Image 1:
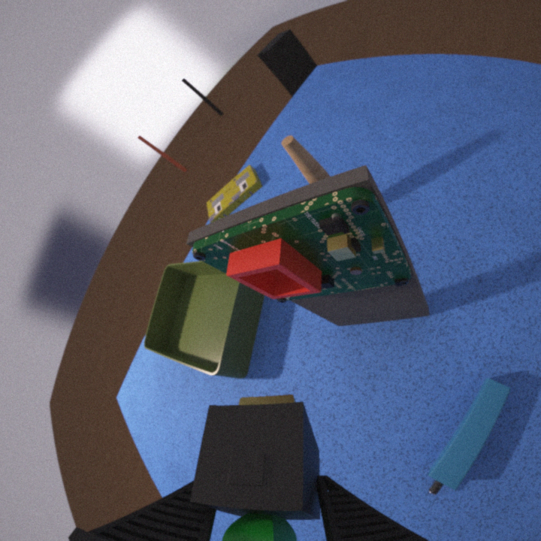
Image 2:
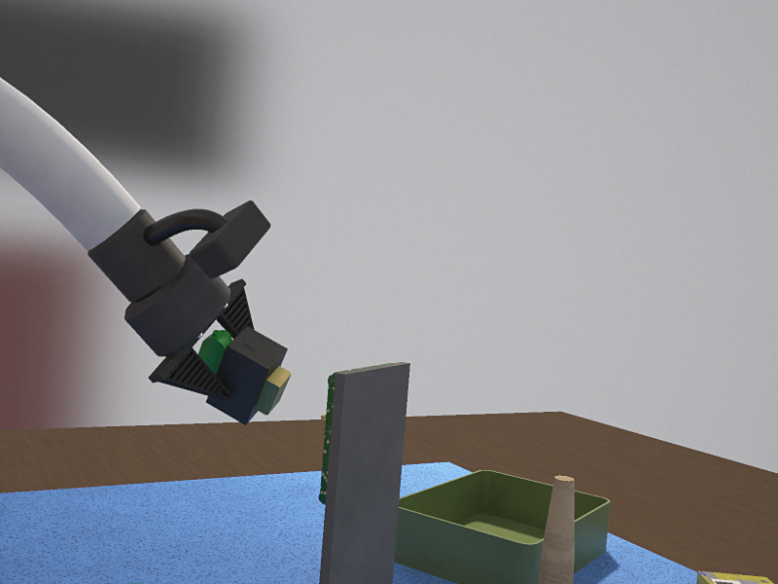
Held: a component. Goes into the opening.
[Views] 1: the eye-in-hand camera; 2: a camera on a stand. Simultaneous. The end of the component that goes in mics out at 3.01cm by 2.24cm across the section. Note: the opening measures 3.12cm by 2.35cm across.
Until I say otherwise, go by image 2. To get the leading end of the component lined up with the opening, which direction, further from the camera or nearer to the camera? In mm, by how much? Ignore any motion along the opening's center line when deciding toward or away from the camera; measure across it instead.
6.3 mm further

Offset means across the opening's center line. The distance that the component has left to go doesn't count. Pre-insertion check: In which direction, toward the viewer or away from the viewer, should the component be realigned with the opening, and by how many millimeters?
Away from the viewer, 6.3 mm
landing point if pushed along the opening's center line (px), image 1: [285, 282]
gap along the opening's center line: 61.6 mm
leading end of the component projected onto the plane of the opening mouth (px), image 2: [349, 406]
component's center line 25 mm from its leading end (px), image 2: [251, 378]
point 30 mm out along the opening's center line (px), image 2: [319, 400]
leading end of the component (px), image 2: [279, 394]
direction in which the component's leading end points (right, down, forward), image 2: [0.87, 0.48, -0.10]

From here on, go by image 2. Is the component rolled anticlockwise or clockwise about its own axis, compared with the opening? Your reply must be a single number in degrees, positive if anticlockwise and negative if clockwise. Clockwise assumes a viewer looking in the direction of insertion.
-20

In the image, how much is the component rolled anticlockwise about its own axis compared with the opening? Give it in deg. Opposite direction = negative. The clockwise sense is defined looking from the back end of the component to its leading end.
-20

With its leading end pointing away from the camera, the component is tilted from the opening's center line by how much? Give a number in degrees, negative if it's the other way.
25

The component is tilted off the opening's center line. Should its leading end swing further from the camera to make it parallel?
no

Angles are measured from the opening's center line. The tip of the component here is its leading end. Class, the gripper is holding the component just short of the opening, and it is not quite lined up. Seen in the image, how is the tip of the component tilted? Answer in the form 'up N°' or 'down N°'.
down 19°

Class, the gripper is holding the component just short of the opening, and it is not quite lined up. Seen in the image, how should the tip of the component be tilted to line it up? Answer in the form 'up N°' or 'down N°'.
up 19°
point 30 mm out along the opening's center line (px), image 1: [270, 343]
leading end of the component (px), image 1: [274, 410]

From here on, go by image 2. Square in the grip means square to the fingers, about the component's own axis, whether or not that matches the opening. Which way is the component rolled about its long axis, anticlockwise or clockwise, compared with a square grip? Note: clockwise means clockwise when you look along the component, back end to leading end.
anticlockwise
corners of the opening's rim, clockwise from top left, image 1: [237, 277], [276, 269], [310, 291], [274, 296]
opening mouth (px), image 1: [275, 284]
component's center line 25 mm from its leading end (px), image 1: [271, 463]
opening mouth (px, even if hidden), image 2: [353, 406]

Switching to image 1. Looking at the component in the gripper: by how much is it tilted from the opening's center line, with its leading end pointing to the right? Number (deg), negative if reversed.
-1

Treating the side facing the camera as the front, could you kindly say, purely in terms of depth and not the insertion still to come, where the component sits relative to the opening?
In front of it

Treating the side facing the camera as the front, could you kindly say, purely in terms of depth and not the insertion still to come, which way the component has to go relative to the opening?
Toward the back
